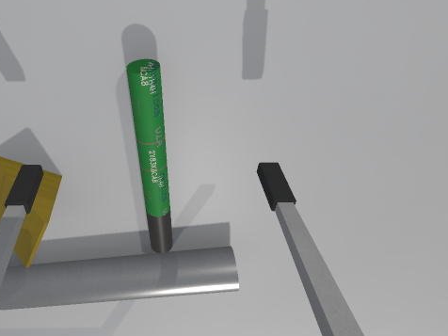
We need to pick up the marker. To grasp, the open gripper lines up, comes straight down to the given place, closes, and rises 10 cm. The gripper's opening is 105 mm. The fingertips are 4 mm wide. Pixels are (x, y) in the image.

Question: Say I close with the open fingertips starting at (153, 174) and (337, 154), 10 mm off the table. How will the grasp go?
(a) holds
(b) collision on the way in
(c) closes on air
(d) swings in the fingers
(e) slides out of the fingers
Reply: b
